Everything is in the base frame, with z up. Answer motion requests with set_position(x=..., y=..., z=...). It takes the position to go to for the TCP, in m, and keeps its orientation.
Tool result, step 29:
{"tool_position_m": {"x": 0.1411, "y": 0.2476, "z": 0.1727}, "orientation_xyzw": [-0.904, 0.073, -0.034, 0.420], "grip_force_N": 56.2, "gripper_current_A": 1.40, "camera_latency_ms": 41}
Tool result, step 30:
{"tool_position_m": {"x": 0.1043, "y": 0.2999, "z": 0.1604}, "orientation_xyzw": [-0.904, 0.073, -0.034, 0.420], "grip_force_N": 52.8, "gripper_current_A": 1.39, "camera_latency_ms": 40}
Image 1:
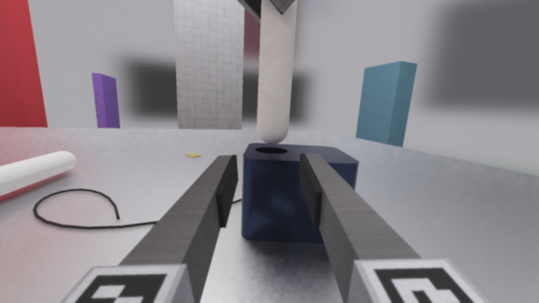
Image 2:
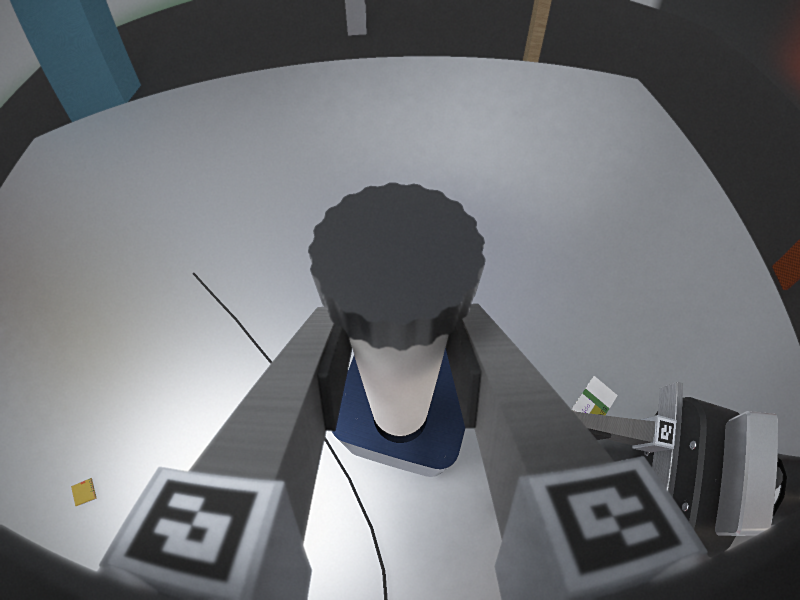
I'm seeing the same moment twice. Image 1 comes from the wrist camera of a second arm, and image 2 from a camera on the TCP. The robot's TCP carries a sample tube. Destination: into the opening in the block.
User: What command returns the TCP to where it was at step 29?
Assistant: set_position(x=0.1411, y=0.2476, z=0.1727)
